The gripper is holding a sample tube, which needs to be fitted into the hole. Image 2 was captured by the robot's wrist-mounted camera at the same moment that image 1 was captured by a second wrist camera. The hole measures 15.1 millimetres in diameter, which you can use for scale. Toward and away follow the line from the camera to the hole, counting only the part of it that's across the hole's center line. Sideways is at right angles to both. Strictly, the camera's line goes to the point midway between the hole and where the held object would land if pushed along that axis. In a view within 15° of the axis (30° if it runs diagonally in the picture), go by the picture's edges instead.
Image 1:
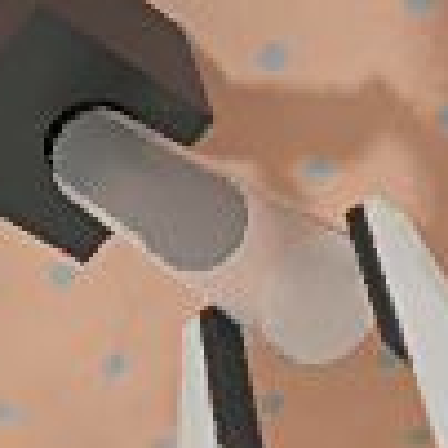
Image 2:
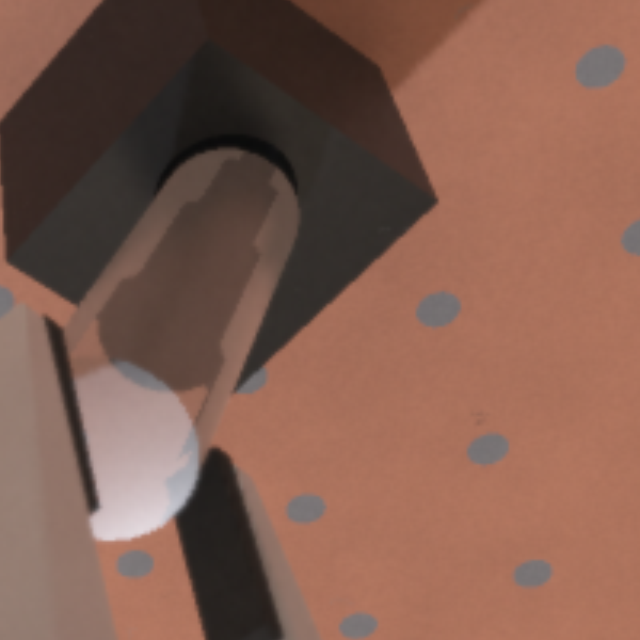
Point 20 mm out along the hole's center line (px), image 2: (251, 301)
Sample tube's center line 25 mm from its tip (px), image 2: (189, 286)
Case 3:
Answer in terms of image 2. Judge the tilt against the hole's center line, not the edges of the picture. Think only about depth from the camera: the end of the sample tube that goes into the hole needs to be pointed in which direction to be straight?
Toward the camera
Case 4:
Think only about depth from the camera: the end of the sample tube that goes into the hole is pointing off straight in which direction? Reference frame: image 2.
Away from the camera
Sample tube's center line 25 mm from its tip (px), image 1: (164, 199)
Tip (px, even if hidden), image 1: (96, 156)
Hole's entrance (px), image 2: (225, 196)
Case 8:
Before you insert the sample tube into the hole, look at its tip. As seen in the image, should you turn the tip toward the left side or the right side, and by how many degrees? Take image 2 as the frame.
The left side, 11.6 degrees
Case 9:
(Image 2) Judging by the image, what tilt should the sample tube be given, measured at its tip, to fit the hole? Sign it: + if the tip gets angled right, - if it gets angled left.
-11.6°
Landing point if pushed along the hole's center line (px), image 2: (224, 196)
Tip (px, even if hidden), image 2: (228, 214)
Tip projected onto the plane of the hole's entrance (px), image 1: (93, 143)
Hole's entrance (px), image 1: (93, 144)
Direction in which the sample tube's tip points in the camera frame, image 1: [-0.34, -0.33, 0.88]
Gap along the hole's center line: 4 mm
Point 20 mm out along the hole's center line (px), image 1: (108, 219)
